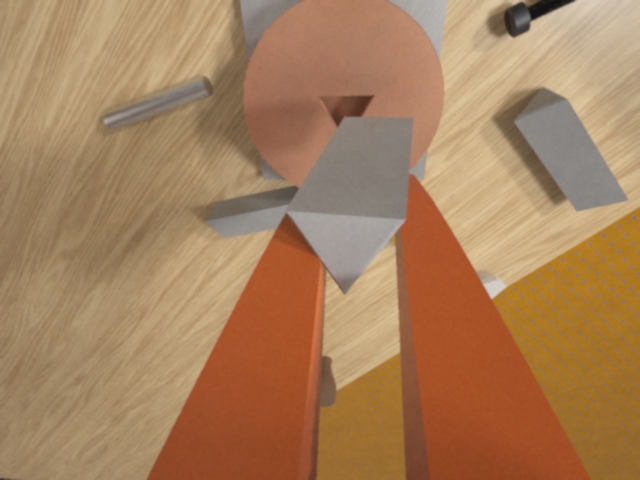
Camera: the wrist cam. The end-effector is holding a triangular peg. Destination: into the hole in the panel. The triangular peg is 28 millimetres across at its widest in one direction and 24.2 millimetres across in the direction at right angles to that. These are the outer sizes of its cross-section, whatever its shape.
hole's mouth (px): [345, 112]
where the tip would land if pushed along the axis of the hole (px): [372, 106]
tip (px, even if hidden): [377, 135]
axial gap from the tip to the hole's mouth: 45.7 mm
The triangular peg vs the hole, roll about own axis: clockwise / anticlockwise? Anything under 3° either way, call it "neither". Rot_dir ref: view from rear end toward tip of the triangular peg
neither
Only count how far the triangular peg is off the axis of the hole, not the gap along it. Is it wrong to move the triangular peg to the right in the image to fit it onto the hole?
Yes
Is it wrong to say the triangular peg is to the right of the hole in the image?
No
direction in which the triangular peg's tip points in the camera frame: [0.23, -0.53, 0.82]
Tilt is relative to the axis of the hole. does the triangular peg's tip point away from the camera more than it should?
yes
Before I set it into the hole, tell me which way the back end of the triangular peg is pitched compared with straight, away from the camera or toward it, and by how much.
Toward the camera by 2°
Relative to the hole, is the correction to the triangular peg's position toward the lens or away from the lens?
Away from the lens
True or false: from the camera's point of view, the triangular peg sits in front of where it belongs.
True
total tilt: 10°
